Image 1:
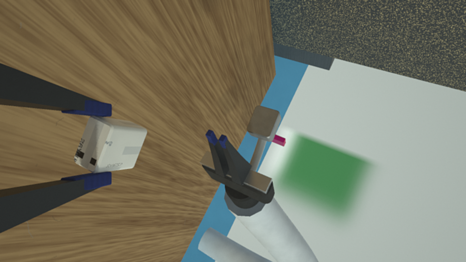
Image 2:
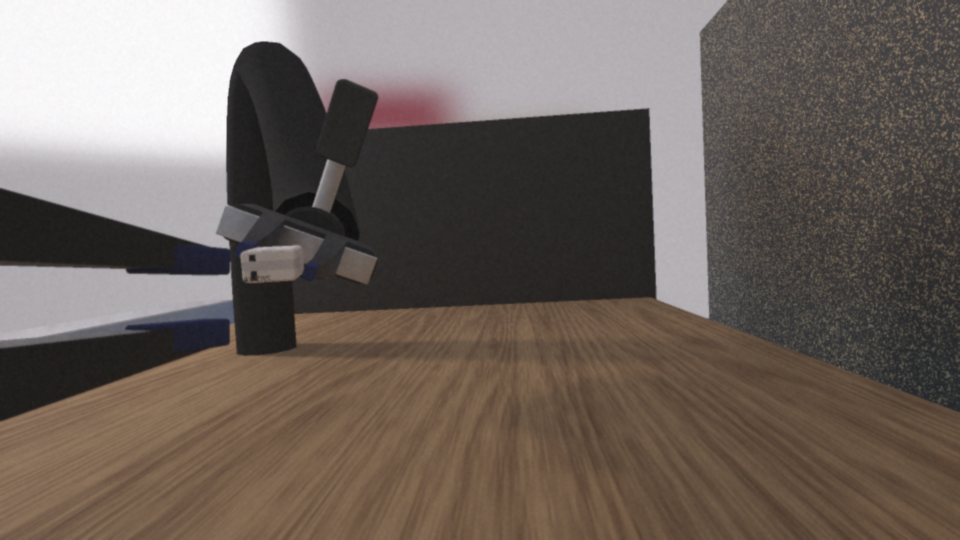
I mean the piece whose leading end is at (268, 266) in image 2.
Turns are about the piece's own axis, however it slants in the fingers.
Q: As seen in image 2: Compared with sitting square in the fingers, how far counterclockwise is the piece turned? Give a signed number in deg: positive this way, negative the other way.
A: +23

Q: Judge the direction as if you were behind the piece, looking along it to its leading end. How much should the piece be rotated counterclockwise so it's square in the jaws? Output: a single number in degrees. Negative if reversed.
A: +23

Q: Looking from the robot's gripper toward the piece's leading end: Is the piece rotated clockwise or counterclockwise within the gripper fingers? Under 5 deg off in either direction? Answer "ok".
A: clockwise

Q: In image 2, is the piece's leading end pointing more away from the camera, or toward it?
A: toward

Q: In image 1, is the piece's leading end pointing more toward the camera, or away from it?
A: away
